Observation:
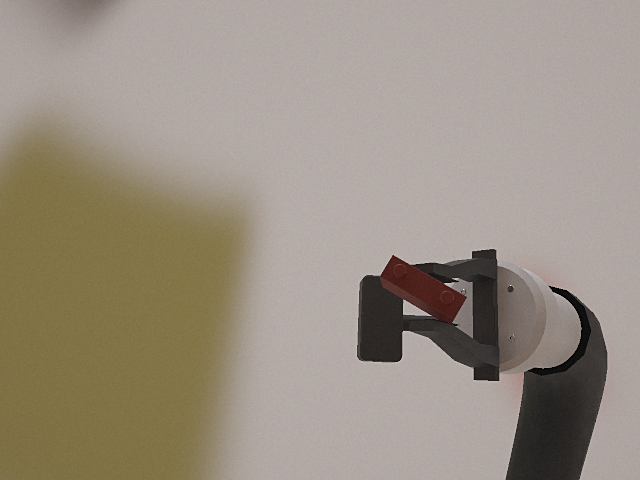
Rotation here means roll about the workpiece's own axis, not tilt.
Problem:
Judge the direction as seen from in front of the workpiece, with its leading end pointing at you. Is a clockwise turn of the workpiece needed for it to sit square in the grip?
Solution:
no
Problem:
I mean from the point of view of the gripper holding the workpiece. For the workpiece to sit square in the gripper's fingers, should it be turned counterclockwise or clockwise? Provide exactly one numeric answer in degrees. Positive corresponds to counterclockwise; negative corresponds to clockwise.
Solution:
-29
